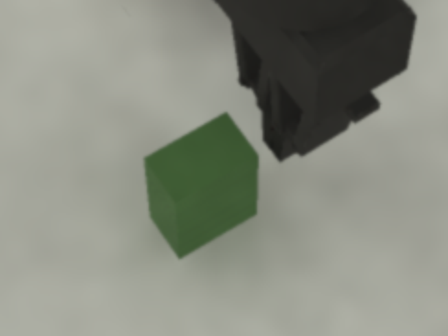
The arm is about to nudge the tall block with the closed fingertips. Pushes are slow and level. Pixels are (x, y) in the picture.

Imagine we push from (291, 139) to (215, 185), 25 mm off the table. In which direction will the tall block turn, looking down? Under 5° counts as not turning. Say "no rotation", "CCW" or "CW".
no rotation
